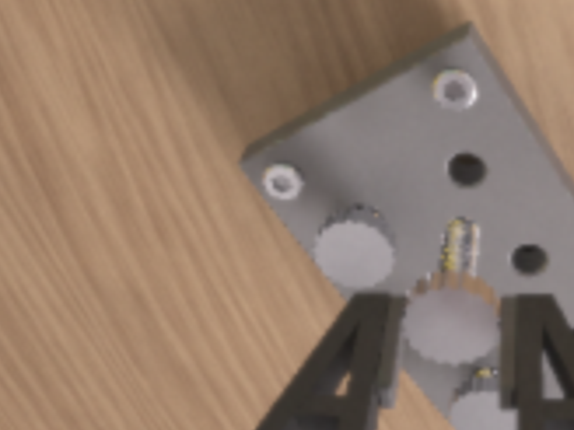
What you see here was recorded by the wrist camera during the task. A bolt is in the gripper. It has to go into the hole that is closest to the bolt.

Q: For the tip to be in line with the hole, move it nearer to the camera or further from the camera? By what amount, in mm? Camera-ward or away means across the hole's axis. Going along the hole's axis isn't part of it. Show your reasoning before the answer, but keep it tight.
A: Tip at (461, 230), hole at (465, 170)
Gap along the axis ≈ 10.4 mm
Pushed straight in, it lands at (466, 192)
Its miss has a component of 22.1 px further from the camera
Scale that way ≈ 5.82 px/mm
Offset = 22.1 / 5.82 = 3.8 mm
=> Nearer, 3.8 mm

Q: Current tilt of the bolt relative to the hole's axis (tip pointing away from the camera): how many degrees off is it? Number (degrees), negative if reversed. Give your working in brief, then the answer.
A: Tip at (461, 230)
20 mm back along its center line: (452, 317)
If it were straight, that would be at (451, 319)
The difference has a component of 2.2 px nearer to the camera
At about 6.36 px/mm, that's 2.2 / 6.36 = 0.3 mm
Its rear end leans asin(0.3 / 20) = 1° that way, so its tip points further from the camera
=> 1

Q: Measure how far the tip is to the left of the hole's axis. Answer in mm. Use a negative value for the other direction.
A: -0.5
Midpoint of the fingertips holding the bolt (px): (453, 305)
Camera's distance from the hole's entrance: 14.0 cm
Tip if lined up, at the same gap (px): (460, 207)
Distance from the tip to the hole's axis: 3.8 mm
